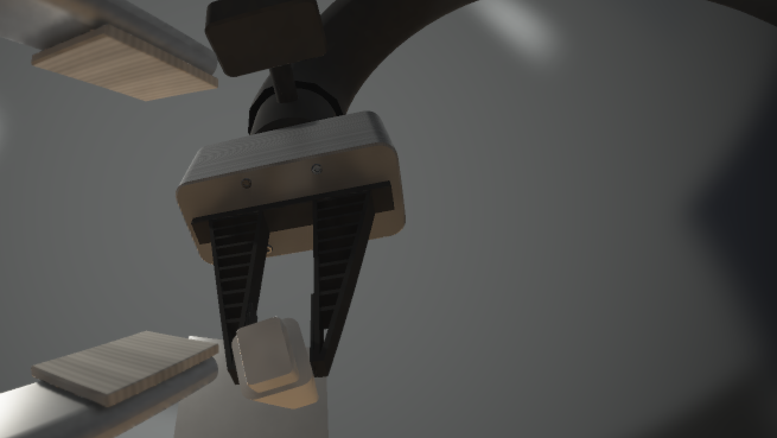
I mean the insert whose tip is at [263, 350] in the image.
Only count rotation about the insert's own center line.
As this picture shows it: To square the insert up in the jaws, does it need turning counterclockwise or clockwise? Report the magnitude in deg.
clockwise, 12°
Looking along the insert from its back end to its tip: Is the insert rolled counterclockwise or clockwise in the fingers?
clockwise
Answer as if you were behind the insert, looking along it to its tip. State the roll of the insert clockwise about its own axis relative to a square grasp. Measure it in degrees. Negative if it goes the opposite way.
12
